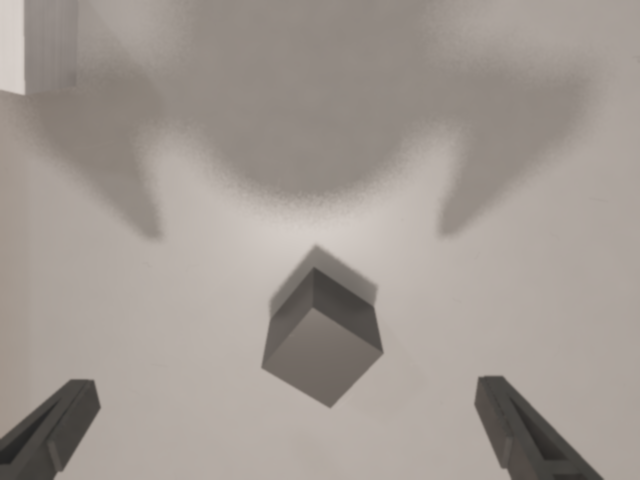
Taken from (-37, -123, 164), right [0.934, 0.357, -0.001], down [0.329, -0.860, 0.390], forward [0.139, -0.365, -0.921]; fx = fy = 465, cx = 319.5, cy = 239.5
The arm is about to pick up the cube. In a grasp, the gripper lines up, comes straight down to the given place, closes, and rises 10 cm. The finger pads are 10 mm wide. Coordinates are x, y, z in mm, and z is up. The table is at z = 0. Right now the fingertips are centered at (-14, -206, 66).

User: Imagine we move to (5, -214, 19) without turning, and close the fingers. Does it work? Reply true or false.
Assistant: true
